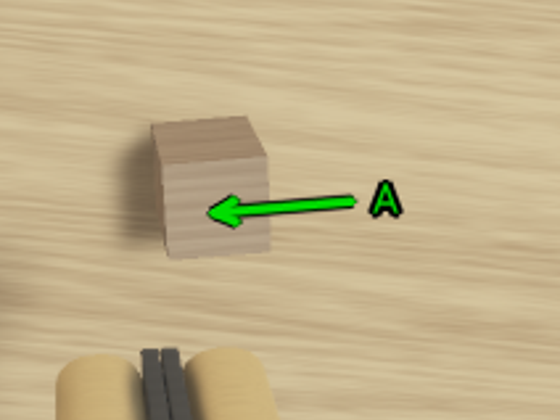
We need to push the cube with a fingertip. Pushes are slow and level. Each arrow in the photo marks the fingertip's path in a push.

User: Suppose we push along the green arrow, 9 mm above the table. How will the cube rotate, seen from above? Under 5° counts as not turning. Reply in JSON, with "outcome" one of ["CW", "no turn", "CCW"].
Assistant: {"outcome": "CW"}
